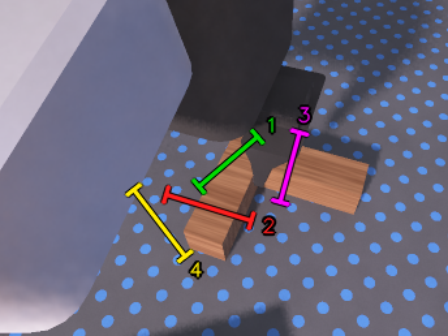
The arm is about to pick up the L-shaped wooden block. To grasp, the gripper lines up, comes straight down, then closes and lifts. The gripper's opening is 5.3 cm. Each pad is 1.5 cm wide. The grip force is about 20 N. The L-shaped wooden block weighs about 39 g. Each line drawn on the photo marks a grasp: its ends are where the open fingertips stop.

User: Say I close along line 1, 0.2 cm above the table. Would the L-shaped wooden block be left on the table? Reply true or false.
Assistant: true
